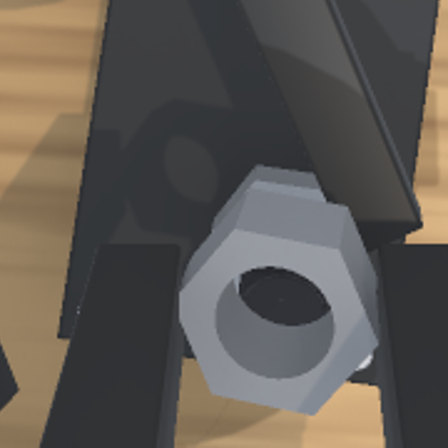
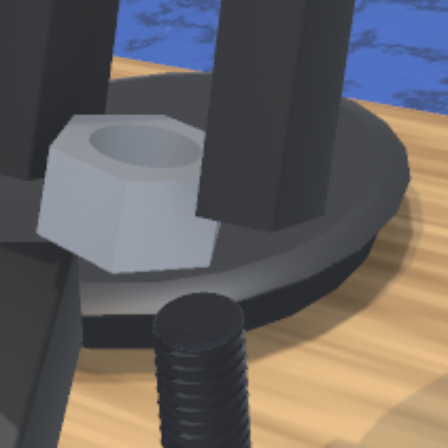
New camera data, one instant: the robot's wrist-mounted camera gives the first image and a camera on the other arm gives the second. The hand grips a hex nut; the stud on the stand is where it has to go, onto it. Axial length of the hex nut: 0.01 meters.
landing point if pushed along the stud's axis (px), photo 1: (286, 226)
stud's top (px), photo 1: (281, 321)
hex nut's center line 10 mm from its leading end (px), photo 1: (274, 322)
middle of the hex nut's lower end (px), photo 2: (132, 230)
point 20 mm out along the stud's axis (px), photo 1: (282, 387)
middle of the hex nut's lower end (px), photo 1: (287, 274)
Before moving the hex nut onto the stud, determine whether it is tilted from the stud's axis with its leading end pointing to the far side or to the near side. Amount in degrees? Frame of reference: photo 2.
near side, 4°
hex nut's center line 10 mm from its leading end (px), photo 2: (145, 146)
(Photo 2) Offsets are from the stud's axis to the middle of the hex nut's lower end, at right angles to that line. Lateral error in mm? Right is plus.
-7 mm
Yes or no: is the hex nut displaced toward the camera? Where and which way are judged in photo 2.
Yes
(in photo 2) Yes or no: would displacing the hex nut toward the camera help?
No
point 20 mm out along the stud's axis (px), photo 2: (189, 172)
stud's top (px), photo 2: (198, 317)
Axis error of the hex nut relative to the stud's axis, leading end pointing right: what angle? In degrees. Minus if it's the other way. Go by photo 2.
-13
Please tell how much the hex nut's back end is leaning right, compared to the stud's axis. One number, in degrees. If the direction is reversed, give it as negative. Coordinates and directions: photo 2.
13
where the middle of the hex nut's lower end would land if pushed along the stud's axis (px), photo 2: (143, 374)
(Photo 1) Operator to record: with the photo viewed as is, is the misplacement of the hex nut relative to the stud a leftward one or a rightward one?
Rightward
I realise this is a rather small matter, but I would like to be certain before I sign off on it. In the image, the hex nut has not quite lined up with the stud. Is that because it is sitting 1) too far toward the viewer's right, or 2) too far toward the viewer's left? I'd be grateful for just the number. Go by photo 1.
1
